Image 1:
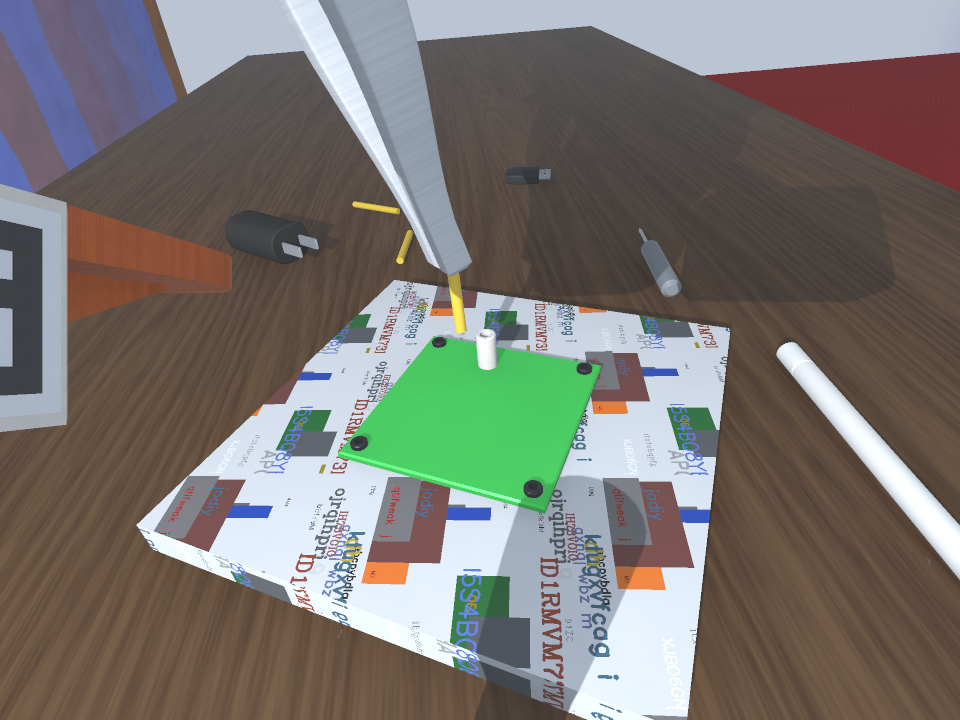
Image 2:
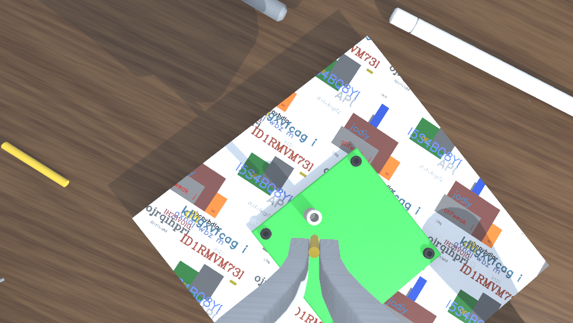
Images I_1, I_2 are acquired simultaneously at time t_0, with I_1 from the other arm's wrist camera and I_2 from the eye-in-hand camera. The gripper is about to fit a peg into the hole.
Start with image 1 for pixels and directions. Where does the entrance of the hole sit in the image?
(485, 333)
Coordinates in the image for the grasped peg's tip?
(461, 330)
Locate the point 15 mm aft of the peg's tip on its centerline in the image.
(456, 293)
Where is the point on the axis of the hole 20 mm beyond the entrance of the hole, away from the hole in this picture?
(482, 288)
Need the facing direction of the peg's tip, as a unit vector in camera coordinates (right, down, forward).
[0.11, 0.87, 0.48]
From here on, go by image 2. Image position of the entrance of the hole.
(314, 217)
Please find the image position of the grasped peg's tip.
(314, 238)
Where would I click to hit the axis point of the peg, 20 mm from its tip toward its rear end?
(314, 244)
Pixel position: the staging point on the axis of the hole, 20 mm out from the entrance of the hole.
(320, 221)
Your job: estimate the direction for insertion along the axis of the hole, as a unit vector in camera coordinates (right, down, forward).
[-0.06, 0.04, 1.00]
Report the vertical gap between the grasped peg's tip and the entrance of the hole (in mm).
4.9
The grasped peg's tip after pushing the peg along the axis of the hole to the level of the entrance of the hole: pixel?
(313, 237)
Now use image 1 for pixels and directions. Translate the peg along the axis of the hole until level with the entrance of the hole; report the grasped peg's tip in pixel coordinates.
(462, 341)
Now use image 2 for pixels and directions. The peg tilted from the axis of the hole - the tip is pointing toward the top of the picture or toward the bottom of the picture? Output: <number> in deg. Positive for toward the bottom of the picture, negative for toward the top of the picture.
1
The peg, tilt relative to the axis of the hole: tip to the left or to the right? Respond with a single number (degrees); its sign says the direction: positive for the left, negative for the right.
-8
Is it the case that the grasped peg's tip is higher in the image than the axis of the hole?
no
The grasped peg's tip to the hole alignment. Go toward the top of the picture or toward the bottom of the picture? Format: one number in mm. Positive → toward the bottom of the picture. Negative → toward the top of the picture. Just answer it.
-10.0
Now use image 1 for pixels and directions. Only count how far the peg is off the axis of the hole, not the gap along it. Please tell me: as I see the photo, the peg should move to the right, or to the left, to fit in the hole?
To the right
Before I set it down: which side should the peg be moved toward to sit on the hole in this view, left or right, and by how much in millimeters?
Right, 9.2 millimeters
